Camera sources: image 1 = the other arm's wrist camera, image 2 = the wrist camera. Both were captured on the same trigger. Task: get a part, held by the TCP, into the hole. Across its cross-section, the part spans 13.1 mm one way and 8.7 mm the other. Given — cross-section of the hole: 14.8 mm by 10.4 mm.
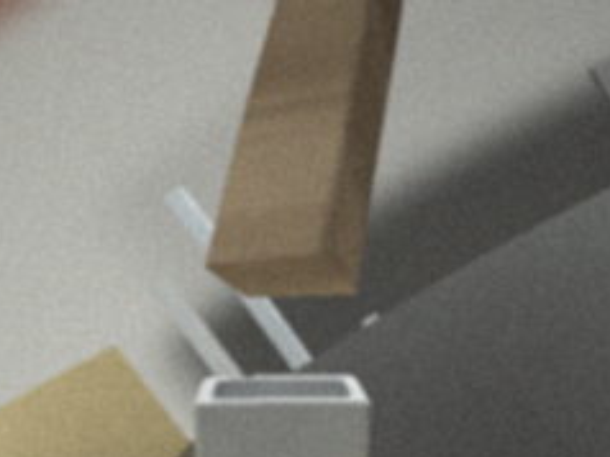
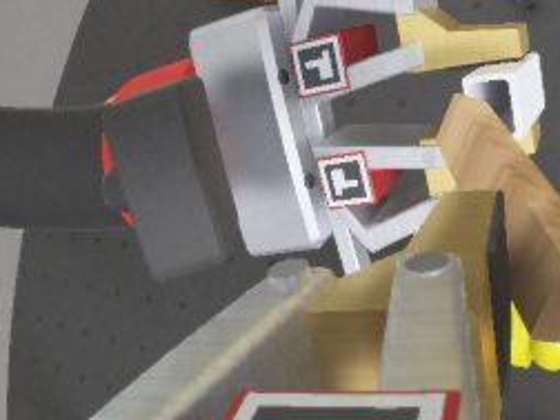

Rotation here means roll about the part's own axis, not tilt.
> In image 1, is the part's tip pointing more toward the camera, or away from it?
toward
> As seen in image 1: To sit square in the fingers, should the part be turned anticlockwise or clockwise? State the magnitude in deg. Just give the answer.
28 degrees clockwise
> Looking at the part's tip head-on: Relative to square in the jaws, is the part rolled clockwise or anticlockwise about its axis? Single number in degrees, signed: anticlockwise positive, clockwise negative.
28
